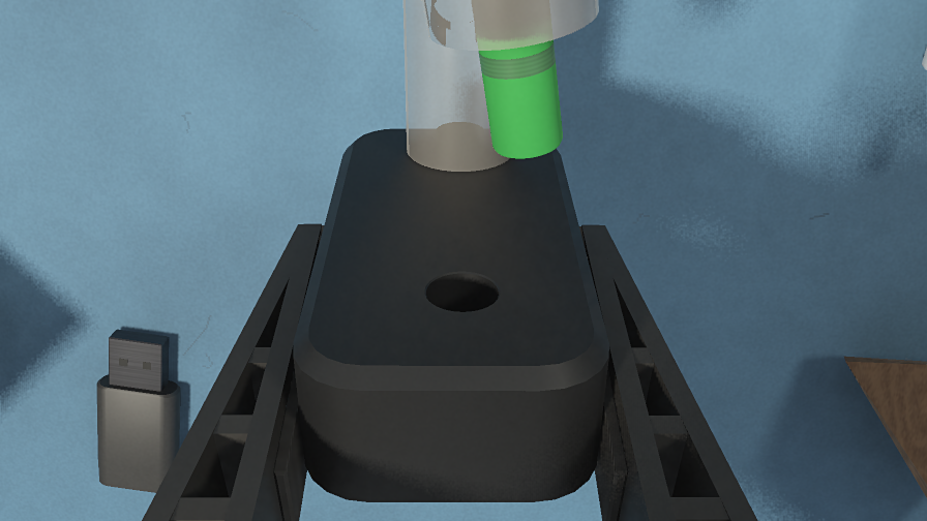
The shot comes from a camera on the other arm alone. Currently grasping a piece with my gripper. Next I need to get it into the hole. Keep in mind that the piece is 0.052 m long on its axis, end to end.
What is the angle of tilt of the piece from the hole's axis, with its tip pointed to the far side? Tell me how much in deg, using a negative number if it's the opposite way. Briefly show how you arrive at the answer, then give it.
Tip at [527, 143]
10 mm back along its center line: [516, 48]
If it were straight, that would be at [532, 45]
The difference has a component of 1.4 px to the near side
At about 3.14 px/mm, that's 1.4 / 3.14 = 0.4 mm
Its tail end leans asin(0.4 / 10) = 2° that way, so its tip points to the far side
Answer: 2
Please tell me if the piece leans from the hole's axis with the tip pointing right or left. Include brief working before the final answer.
Tip at [527, 143]
10 mm back along its center line: [516, 48]
If it were straight, that would be at [532, 45]
The difference has a component of 16.6 px left
At about 10.51 px/mm, that's 16.6 / 10.51 = 1.6 mm
Its tail end leans asin(1.6 / 10) = 9° that way, so its tip points right
Answer: right
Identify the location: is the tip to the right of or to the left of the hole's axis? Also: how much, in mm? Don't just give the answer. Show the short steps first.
Tip at [527, 143], hole at [462, 291]
Gap along the axis ≈ 18.3 mm
Pushed straight in, it lands at [520, 295]
Its miss has a component of 58.1 px right
Scale that way ≈ 8.94 px/mm
Offset = 58.1 / 8.94 = 6.5 mm
Answer: right, 6.5 mm
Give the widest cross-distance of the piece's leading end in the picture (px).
71 px
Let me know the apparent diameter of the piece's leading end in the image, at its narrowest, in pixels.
30 px
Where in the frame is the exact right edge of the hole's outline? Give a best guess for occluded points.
[498, 292]
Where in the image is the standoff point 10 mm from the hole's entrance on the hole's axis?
[463, 211]
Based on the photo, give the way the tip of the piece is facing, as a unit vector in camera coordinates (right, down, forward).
[0.15, 0.83, 0.53]
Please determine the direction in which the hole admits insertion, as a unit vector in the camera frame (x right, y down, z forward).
[-0.01, 0.86, 0.51]
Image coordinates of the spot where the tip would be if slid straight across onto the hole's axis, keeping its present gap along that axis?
[463, 139]
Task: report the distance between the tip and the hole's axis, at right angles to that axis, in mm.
6.5 mm
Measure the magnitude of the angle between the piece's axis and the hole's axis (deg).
9°
